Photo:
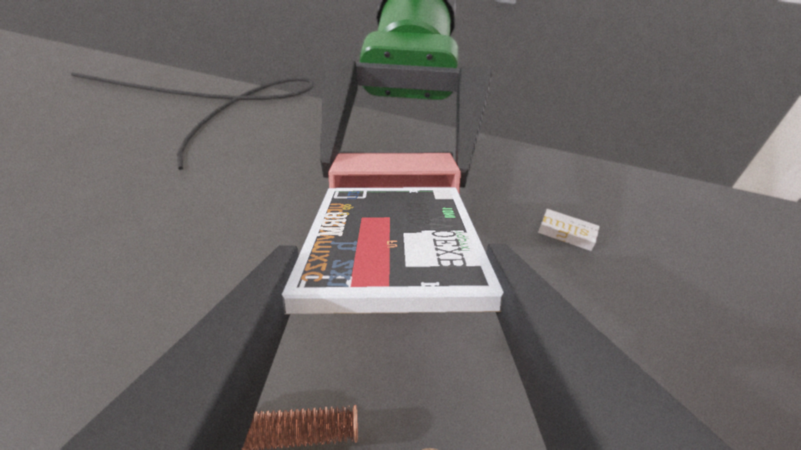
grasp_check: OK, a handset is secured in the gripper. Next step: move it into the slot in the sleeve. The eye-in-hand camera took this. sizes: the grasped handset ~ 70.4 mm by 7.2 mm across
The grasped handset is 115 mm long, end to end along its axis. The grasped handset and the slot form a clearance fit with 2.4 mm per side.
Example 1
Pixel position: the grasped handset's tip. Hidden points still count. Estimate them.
(392, 193)

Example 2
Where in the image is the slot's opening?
(394, 184)

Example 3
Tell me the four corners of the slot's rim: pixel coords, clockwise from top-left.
(334, 175), (455, 175), (454, 193), (335, 194)

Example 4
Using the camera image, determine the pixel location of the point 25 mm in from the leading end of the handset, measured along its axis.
(392, 209)

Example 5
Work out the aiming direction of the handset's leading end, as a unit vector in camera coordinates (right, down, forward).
[-0.02, -0.37, 0.93]

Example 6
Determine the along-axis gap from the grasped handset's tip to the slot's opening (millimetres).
30

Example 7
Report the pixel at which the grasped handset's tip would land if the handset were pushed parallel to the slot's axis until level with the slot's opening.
(392, 179)

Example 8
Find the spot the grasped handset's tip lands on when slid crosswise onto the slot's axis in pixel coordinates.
(395, 199)

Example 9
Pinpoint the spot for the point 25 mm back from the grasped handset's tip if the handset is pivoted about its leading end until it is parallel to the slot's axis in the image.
(392, 209)

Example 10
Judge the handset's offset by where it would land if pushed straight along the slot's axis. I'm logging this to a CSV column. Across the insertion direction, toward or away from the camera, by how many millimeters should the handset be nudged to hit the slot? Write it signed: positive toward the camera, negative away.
-4

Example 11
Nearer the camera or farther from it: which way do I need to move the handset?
Farther from it.

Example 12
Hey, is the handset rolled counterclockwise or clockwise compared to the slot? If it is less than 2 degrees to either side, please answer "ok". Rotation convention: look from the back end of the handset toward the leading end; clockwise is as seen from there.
ok

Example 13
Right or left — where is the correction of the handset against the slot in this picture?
Right

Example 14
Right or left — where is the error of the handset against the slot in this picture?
Left
